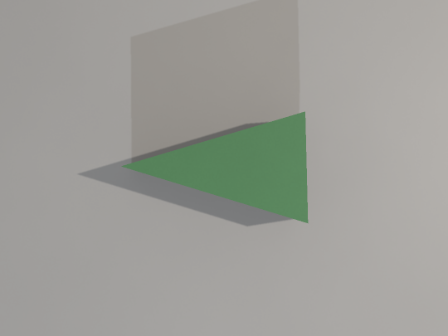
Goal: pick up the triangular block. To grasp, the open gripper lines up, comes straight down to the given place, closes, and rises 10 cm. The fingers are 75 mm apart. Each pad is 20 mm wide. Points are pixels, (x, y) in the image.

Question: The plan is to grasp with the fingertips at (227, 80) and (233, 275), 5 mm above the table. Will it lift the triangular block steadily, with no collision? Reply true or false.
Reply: true
